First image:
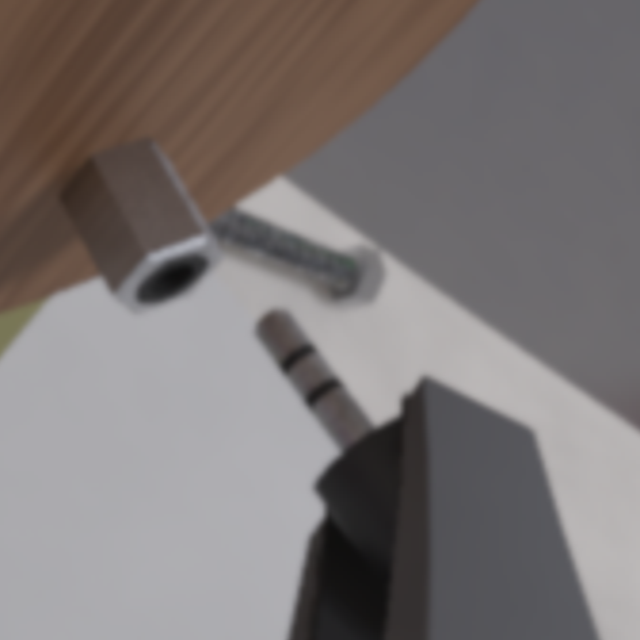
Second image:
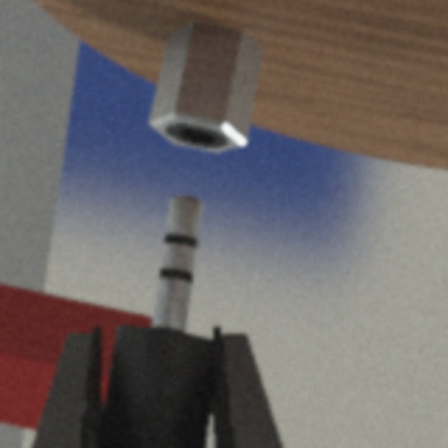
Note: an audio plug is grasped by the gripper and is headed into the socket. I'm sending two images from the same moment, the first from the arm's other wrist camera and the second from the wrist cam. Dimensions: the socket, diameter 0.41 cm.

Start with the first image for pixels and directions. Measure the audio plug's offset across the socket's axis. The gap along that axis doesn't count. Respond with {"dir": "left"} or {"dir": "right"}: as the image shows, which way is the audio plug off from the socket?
{"dir": "right"}
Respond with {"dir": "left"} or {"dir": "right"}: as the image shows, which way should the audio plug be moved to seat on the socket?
{"dir": "left"}
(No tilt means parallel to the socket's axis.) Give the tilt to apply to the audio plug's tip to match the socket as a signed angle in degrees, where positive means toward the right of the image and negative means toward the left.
+4°
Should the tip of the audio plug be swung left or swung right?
It should be swung right.
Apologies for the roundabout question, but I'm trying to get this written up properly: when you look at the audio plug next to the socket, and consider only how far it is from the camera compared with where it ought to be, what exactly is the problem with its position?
It's too far from the camera
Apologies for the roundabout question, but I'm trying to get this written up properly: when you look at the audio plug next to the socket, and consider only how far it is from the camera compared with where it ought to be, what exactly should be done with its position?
Move it closer to the camera
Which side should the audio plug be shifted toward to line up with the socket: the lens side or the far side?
the lens side
